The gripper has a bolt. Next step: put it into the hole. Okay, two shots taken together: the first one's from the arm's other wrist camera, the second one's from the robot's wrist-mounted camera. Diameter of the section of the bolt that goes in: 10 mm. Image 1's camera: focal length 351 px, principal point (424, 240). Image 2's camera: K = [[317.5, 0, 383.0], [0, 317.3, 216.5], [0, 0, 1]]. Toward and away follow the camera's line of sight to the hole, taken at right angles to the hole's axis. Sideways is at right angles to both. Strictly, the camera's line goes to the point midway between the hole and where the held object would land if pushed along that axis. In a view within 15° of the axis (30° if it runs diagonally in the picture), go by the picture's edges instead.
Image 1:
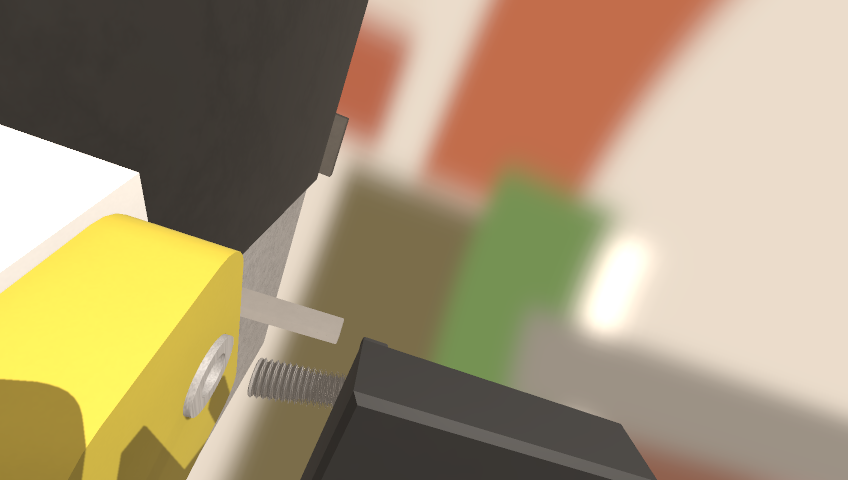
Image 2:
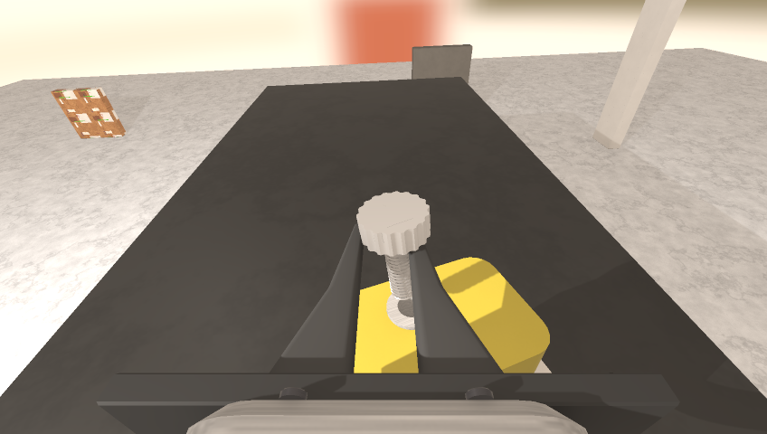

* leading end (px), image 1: (254, 376)
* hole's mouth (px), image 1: (213, 375)
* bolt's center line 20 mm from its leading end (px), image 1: (331, 389)
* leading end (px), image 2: (403, 291)
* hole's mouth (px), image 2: (410, 305)
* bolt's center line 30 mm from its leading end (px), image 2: (395, 233)
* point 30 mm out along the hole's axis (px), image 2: (412, 253)
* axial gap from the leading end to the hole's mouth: 10 mm
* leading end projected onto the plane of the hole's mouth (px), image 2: (403, 306)
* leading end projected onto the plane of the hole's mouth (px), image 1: (215, 366)
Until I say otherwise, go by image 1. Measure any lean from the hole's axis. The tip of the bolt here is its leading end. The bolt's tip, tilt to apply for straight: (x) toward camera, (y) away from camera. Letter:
x
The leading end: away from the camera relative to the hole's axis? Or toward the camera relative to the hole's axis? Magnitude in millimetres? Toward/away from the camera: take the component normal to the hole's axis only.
toward, 2 mm
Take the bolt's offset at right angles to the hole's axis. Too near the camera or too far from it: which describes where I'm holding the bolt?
Too near the camera.
